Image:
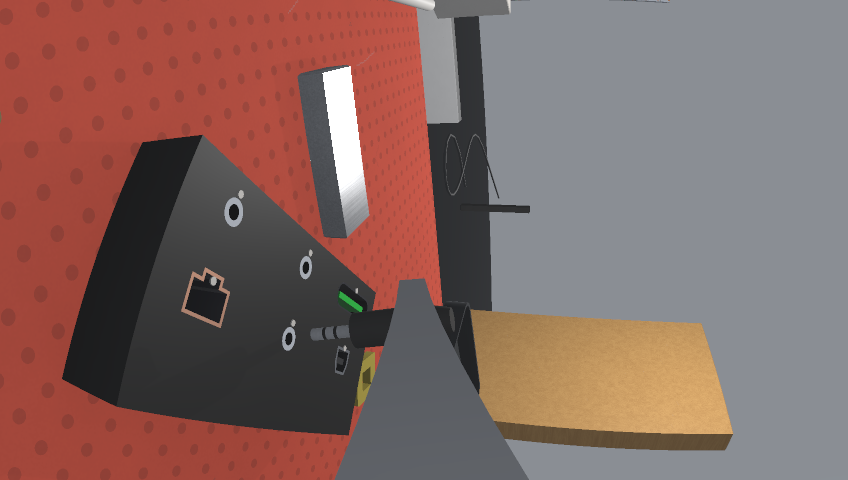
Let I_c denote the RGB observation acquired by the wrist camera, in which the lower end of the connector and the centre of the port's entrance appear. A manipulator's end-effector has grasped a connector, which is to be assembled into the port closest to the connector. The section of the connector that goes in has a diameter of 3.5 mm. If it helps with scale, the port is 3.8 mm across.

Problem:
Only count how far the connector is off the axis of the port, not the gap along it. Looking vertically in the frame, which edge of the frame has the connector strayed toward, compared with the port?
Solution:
The top edge
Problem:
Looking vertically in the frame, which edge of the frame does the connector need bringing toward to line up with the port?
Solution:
The bottom edge
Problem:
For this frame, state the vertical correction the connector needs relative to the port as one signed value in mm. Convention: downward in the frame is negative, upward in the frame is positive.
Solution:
-2 mm
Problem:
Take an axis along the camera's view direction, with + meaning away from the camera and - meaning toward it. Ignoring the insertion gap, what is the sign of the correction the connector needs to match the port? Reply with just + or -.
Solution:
-
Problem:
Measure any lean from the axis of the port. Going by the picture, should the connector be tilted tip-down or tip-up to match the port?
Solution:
tip-up
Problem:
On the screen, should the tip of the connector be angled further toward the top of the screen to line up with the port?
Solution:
Yes
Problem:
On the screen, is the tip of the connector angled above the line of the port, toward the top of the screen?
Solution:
No
